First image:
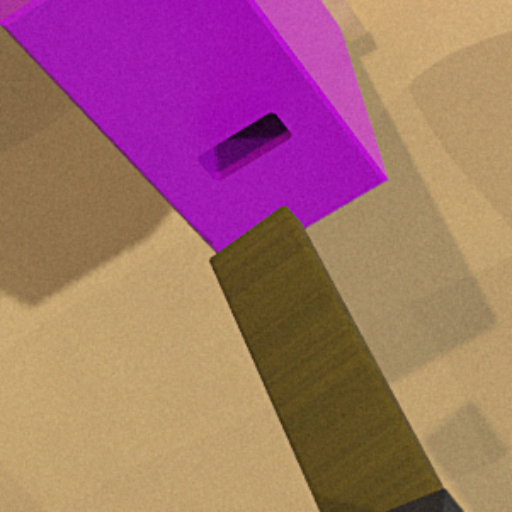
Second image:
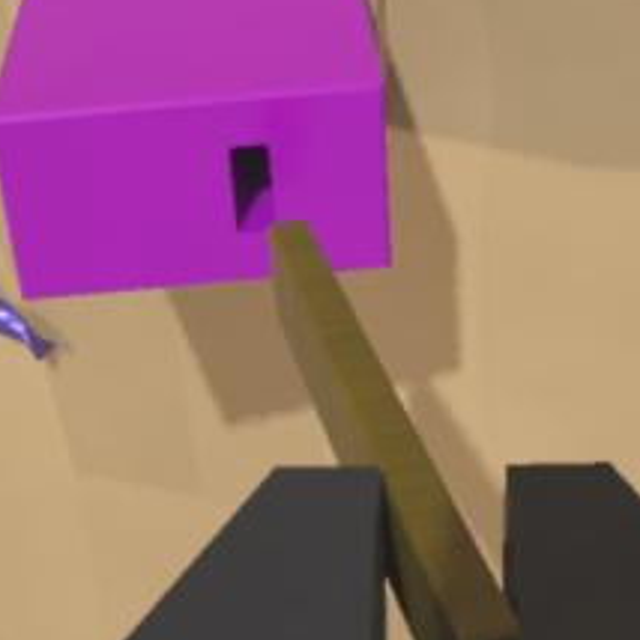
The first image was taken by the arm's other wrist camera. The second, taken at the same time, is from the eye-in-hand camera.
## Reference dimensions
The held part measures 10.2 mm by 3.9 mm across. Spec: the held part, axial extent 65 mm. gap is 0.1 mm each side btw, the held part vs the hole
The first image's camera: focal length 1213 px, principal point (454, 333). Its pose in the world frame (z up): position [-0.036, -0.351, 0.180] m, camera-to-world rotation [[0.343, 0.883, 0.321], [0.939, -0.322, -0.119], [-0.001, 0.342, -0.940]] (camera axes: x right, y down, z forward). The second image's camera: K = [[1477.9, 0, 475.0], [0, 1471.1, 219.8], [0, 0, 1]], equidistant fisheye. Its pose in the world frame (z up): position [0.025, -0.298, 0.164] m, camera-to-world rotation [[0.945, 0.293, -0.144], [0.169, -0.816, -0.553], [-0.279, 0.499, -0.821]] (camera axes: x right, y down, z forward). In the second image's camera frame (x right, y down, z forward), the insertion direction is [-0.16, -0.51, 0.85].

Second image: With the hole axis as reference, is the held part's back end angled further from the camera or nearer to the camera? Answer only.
Nearer
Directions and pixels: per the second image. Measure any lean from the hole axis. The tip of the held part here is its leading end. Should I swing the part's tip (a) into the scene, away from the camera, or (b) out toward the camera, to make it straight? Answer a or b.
b
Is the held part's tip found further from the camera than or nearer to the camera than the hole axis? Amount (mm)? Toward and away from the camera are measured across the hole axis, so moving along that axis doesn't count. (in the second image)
2.2 mm further
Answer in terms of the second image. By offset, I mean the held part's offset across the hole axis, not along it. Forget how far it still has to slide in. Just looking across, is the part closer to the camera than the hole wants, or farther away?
farther away
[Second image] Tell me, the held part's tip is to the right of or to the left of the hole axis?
Right
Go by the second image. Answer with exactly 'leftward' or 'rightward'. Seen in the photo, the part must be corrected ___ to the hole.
leftward
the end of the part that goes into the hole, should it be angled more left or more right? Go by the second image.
right
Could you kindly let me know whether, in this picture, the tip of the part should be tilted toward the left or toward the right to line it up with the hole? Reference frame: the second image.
The tip should be tilted toward the right.
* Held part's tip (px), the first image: (255, 240)
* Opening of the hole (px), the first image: (244, 147)
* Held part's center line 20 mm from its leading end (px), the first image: (316, 366)
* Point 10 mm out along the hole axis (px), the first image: (253, 198)
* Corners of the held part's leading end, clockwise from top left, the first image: (206, 258), (283, 202), (303, 223), (227, 278)
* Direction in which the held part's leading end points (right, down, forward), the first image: [-0.40, -0.65, 0.64]
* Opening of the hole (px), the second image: (252, 189)
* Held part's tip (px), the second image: (291, 269)
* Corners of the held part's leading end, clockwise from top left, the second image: (266, 223), (307, 217), (316, 312), (276, 319)
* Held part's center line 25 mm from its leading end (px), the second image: (346, 388)
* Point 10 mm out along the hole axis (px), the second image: (255, 240)
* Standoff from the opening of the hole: 12.2 mm
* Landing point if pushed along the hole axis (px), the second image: (285, 206)
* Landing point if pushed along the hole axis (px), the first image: (244, 176)
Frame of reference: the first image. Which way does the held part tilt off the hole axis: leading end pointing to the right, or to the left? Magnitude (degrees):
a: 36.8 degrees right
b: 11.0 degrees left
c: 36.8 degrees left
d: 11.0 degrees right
b
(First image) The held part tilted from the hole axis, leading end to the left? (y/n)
Yes
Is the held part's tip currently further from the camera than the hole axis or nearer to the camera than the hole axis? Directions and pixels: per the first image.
Further
